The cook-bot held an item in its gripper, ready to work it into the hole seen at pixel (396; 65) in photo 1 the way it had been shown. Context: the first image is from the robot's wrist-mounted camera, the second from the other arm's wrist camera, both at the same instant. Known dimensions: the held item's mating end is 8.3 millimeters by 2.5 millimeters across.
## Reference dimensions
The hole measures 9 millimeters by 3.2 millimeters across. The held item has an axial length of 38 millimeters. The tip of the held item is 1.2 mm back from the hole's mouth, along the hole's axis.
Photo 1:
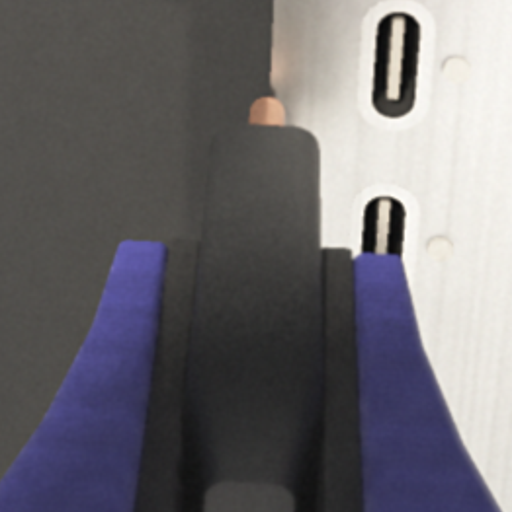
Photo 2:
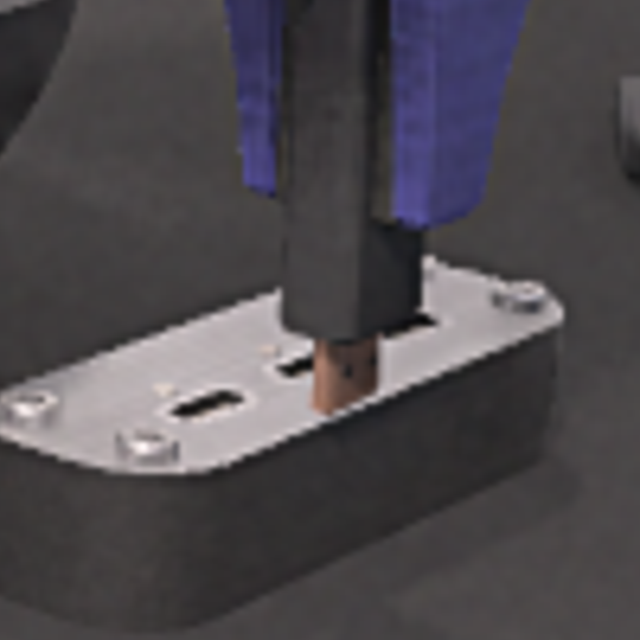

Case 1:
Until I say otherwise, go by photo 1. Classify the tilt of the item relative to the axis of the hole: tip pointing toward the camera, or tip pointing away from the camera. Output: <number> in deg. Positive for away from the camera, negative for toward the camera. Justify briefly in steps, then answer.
If it were straight, the item would be seen about 34° from end-on
It's seen about 32° from end-on
Its back end leans 34 - 32 = 2° toward the camera, so its tip points away from the camera
So: 2
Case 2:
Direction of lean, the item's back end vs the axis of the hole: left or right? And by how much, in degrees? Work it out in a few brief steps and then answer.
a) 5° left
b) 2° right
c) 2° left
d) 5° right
Tip at [265, 144]
30 mm back along its center line: [252, 434]
If it were straight, that would be at [235, 442]
The difference has a component of 16.7 px right
At about 17.79 px/mm, that's 16.7 / 17.79 = 0.9 mm
Its back end leans asin(0.9 / 30) = 2° that way, so its tip points left
So: b
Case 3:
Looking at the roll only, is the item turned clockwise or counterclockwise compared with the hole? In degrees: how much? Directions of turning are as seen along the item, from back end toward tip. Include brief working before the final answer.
Across its tip, its midline runs from [248, 143] to [282, 145]
Matched to the hole, that would run from [248, 143] to [282, 144]
So it's rolled about 0°
So: 0°
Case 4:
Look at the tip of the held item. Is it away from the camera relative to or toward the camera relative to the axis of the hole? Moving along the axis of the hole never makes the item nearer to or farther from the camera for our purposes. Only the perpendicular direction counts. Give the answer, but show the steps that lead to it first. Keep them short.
Photo 1: tip at [265, 144], hole at [396, 65]
Photo 2: tip at [344, 402], hole at [208, 405]
Let g be the gap along the axis, d the offset away from photo 1's camera, and s the offset to the right in photo 1
s ≈ -9.3 mm
In photo 1 it looks 5.5 mm out along the axis: 0.51 g + 0.86 d + 0.07 s = 5.5
In photo 2 it looks 1.3 mm out along the axis: 0.94 g + 0.28 d + 0.17 s = 1.3
Solving: g = 1.1 mm, d = 6.5 mm
So: away
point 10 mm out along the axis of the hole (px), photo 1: [399, 142]
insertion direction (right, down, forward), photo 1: [0.08, -0.39, 0.92]
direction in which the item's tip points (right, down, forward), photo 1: [0.05, -0.37, 0.93]
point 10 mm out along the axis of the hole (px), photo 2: [218, 292]
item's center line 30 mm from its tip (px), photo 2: [367, 52]
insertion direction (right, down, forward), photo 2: [-0.06, 0.94, 0.34]
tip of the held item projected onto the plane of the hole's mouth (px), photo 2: [343, 415]
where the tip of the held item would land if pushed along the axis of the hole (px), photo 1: [266, 135]
